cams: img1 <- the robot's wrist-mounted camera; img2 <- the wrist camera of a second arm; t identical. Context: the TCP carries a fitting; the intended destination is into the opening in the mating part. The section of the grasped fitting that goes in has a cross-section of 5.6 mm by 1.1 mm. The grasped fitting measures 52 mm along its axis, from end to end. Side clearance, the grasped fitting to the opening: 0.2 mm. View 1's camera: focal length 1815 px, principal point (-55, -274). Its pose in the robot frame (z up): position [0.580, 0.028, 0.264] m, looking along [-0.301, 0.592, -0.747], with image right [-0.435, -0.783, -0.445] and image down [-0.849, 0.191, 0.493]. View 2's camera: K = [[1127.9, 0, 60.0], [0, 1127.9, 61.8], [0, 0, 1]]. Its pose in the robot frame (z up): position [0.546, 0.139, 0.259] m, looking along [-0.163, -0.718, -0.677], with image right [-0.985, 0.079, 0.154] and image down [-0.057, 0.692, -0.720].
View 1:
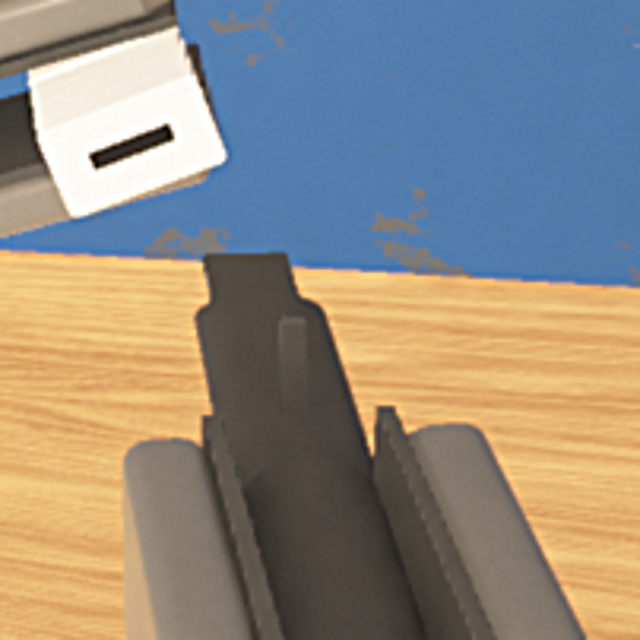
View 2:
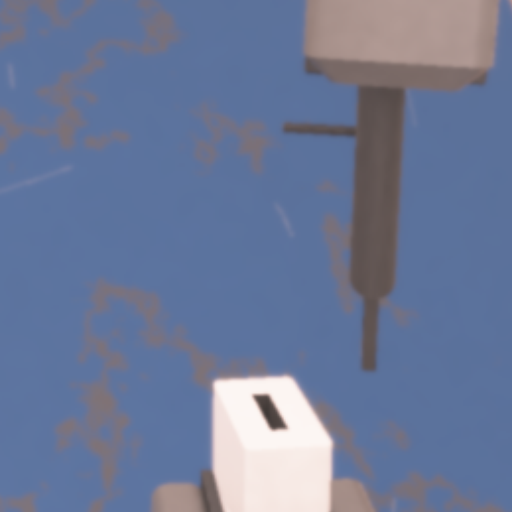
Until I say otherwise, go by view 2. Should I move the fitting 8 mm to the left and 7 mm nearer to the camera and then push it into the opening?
No. Tilt the fitting's rear end 2° further from the camera, pivoting on its leading end. Twist it 20° anticlockwise, as seen from its rear end. Then make that move, and guide it straight in.
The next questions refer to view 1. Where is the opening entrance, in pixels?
(131, 146)
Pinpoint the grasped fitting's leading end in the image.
(244, 260)
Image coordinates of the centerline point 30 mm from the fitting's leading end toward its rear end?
(325, 566)
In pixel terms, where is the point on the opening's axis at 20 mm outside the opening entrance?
(173, 305)
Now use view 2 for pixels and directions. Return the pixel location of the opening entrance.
(269, 411)
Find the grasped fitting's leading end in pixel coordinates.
(368, 355)
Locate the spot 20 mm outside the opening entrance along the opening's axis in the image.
(274, 167)
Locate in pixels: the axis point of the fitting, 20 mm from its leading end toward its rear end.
(379, 124)
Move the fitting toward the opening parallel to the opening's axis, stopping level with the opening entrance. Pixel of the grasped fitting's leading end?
(367, 380)
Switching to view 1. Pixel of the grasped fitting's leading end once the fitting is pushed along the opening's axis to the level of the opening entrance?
(238, 243)
